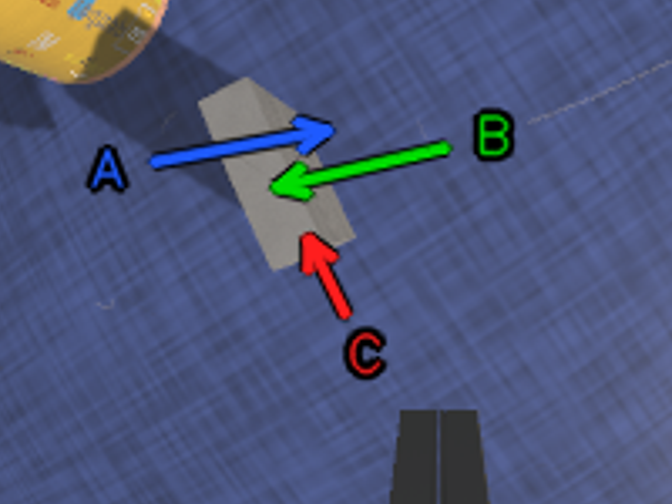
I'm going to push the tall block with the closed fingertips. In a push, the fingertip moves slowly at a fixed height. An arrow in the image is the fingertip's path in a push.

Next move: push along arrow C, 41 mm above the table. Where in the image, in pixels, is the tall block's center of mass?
[286, 179]

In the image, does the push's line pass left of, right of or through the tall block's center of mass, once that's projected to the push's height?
Through it

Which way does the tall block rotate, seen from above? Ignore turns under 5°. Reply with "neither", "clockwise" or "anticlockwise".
neither
